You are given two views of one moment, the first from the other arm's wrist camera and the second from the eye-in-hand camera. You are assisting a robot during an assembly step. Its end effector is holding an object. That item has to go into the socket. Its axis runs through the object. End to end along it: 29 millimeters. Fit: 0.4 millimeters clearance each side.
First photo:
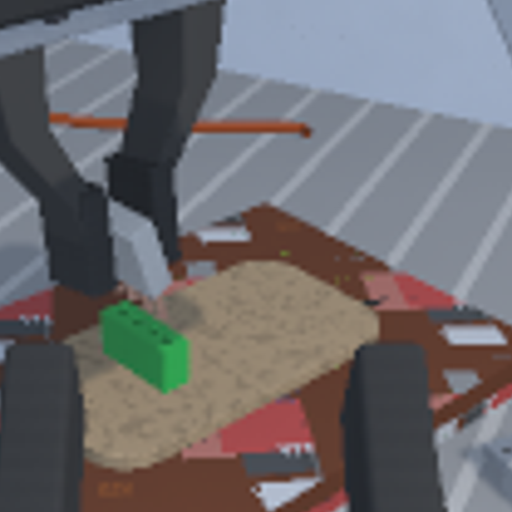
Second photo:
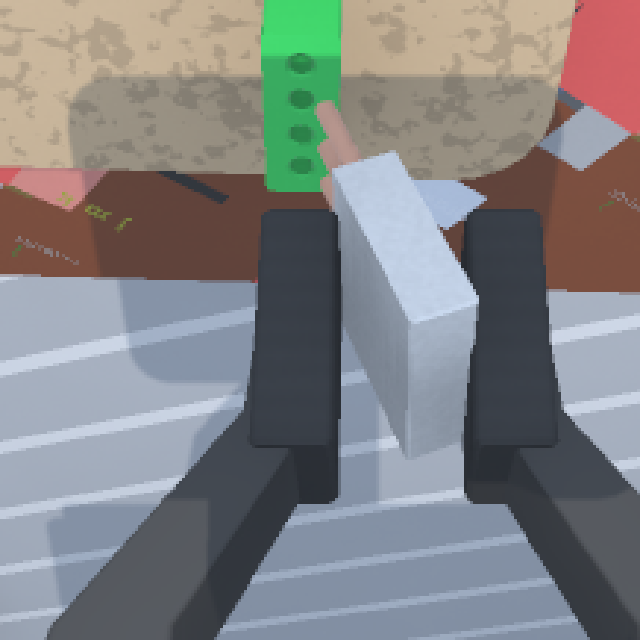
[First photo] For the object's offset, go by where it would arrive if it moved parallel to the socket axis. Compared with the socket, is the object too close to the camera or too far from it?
Too close
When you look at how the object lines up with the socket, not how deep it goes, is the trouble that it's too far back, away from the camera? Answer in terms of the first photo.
No
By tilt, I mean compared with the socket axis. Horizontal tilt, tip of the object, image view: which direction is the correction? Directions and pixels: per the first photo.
Left
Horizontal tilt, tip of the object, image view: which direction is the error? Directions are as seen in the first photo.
Right
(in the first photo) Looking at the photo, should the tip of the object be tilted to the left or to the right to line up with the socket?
To the left.
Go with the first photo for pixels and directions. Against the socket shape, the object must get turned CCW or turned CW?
CW
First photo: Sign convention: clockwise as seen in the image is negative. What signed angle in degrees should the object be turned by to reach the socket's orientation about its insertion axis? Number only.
-3
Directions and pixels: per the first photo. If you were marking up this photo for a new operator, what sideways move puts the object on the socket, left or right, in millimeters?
Right, 1 mm
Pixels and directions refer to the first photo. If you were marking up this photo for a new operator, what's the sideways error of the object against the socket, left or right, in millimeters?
Left, 1 mm
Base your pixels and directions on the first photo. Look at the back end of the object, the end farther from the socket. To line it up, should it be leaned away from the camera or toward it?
Away
